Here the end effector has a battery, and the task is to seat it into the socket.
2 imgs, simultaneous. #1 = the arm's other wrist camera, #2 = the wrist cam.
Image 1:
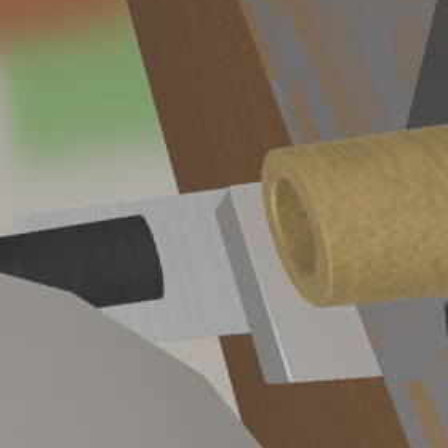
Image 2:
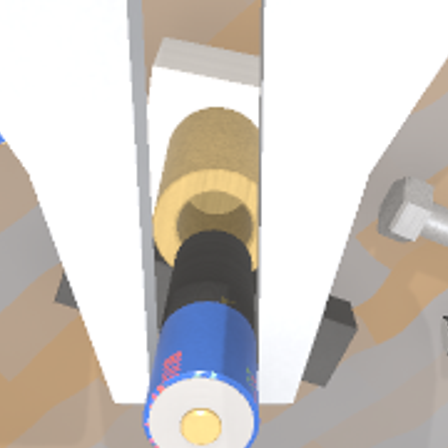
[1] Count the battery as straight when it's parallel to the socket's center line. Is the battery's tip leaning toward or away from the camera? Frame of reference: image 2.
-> It's leaning away from the camera.

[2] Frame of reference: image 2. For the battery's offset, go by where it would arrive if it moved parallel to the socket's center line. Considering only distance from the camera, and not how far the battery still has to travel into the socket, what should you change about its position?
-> Move it farther from the camera

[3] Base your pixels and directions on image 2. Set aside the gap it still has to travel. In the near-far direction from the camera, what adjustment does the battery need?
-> Move it farther from the camera.

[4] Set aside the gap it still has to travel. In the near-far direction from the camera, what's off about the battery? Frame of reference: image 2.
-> It's too near the camera.
